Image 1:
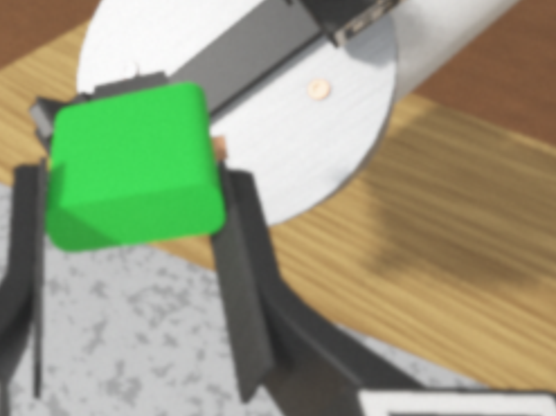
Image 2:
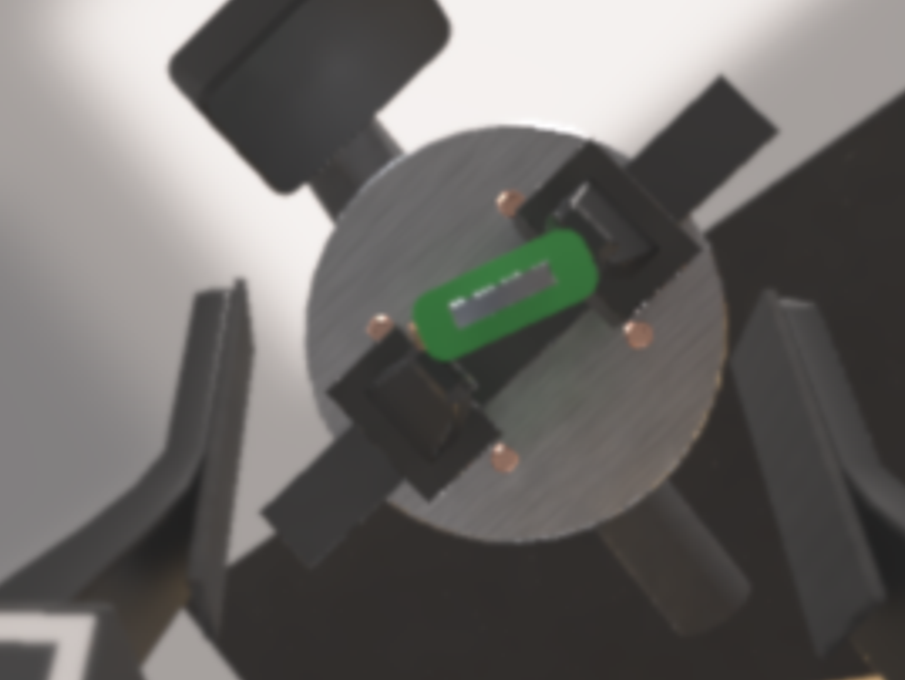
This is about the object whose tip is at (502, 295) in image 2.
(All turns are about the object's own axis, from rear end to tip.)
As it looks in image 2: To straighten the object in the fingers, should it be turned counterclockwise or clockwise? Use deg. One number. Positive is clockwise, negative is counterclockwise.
-19
